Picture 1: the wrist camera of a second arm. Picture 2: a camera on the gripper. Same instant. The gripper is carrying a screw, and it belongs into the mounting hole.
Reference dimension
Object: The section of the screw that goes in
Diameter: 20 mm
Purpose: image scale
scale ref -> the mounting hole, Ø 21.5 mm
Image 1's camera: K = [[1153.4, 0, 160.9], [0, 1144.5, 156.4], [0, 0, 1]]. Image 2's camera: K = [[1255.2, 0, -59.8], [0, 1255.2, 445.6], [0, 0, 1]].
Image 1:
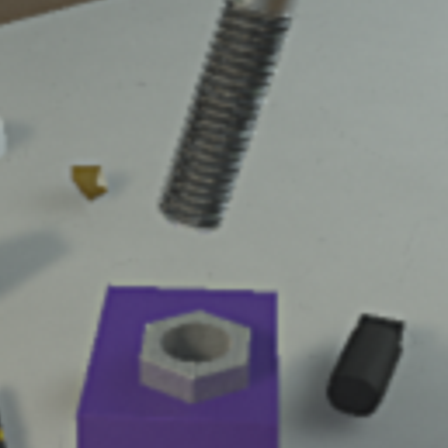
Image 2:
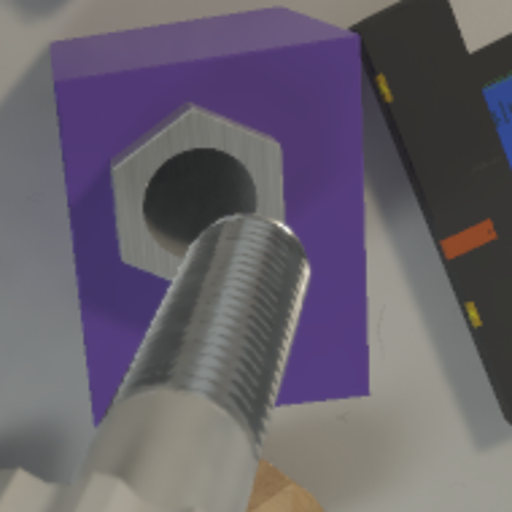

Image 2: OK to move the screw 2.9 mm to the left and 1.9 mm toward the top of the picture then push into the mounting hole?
Not yet. Swing the screw's back end 16° to the right and 6° toward the top of the picture, pivoting on its tip. Then make that move, and push it straight in.
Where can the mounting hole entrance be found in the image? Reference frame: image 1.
(196, 342)
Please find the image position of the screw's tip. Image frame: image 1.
(188, 216)
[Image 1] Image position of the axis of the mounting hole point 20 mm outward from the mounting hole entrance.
(196, 284)
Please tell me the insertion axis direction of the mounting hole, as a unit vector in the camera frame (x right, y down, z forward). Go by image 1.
[0.01, 0.91, 0.41]
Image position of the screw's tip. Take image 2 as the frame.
(247, 270)
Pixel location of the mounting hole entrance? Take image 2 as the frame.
(199, 204)
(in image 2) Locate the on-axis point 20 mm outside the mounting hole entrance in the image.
(213, 228)
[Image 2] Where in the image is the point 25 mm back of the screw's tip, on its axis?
(223, 330)
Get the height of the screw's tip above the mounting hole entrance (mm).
40.9 mm
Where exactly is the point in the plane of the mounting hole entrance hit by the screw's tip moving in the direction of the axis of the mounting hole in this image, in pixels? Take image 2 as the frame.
(214, 214)
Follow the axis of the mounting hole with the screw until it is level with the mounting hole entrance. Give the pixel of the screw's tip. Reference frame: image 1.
(187, 337)
